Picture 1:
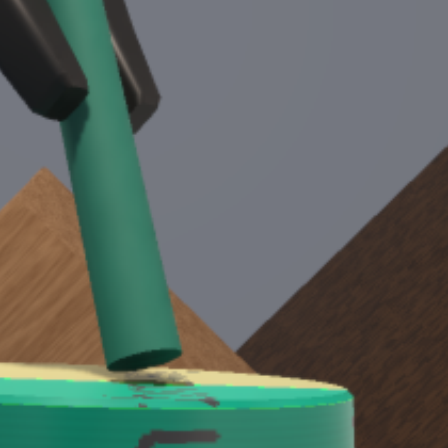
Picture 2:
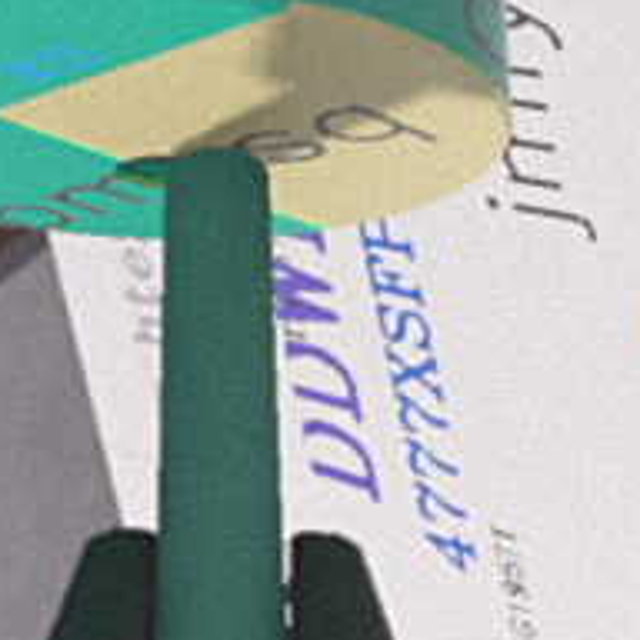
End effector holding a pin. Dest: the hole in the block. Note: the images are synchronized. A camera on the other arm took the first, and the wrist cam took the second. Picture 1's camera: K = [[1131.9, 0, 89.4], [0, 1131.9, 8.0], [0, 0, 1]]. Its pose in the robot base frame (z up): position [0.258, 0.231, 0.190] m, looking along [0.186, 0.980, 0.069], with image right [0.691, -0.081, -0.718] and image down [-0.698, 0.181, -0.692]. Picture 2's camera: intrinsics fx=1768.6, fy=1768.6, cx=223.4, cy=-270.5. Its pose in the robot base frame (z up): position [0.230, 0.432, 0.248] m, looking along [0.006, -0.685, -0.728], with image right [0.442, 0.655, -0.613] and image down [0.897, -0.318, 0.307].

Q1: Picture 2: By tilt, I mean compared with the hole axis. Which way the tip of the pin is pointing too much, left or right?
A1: It points too much to the left.
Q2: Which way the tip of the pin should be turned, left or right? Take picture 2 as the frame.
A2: It should be turned to the right.
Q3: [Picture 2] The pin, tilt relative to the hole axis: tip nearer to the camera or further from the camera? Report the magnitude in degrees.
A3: Further, 20 degrees
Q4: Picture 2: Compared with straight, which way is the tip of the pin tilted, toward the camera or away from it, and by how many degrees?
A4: Away from the camera, 20°
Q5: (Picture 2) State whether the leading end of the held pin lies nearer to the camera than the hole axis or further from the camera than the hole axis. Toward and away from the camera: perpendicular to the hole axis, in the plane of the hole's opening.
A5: Nearer
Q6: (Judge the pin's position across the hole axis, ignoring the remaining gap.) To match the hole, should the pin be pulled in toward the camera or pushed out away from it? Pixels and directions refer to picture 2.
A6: Pushed out
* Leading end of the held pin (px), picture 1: (144, 360)
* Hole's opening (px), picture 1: (151, 382)
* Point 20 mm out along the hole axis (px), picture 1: (155, 157)
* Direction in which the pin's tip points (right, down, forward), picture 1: [0.19, 0.85, -0.50]
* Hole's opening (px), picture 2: (169, 172)
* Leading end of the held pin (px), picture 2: (216, 180)
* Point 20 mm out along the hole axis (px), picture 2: (155, 479)
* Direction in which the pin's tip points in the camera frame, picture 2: [-0.01, -0.62, 0.78]
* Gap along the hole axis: 2 mm
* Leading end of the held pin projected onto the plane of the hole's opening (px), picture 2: (217, 156)
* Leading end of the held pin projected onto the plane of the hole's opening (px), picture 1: (144, 379)
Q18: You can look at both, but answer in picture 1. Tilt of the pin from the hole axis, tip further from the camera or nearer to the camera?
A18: Nearer
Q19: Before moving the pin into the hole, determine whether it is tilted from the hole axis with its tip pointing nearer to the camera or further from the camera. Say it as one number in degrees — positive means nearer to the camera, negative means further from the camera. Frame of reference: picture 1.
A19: 15
